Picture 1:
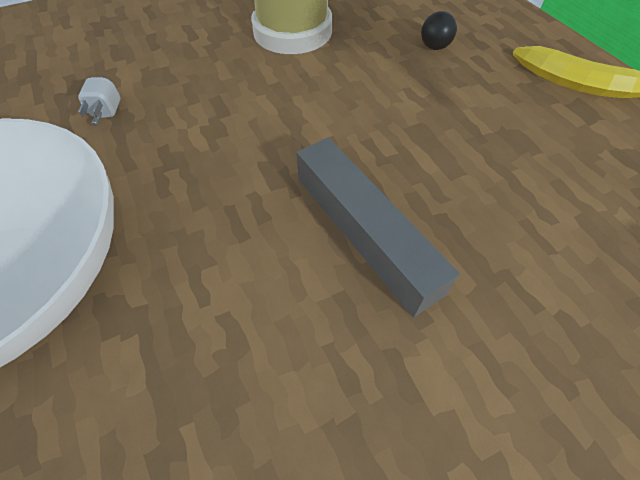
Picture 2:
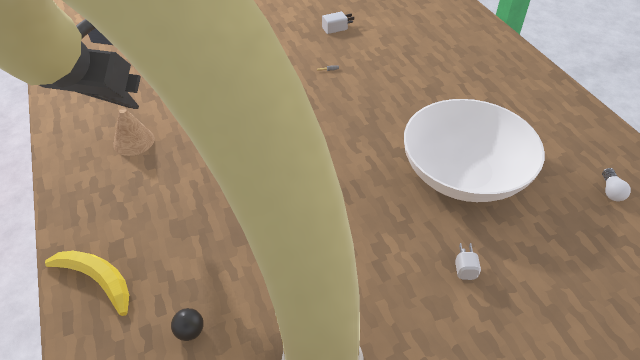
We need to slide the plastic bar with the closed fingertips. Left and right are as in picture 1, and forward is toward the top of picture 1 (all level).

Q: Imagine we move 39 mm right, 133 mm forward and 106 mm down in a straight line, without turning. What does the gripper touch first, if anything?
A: Nothing
